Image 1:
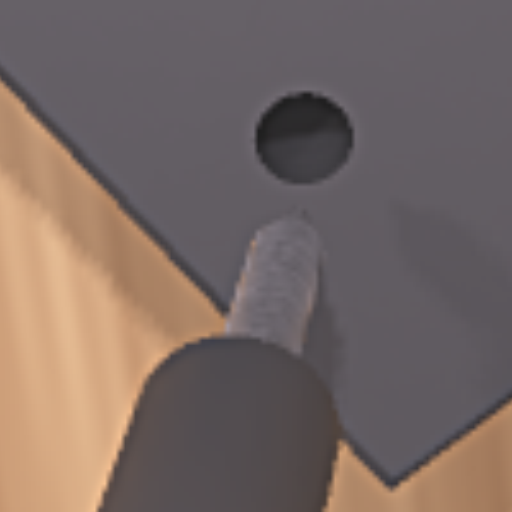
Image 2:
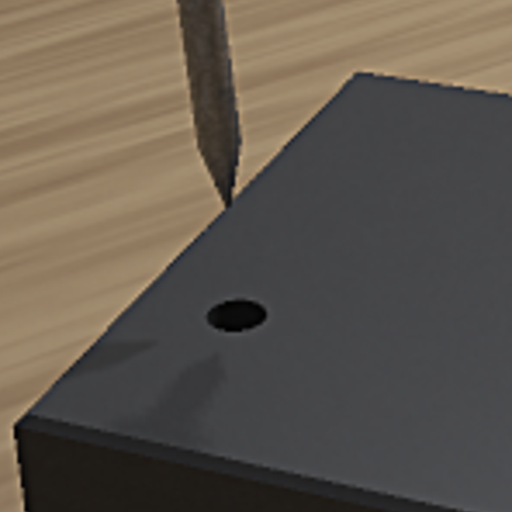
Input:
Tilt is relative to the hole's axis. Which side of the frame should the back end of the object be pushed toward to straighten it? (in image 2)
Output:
Right
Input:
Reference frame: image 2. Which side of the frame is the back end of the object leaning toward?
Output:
Left
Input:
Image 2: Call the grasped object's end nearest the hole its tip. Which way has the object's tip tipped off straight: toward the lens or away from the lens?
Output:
Toward the lens, by 8.5°.
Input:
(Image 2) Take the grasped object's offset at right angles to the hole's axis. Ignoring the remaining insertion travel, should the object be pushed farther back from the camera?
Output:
No.
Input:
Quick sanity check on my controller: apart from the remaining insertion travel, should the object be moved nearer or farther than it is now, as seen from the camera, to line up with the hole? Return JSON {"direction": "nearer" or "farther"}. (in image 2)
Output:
{"direction": "nearer"}
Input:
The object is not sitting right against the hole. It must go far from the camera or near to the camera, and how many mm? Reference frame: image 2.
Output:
Near to the camera, by 1 mm.
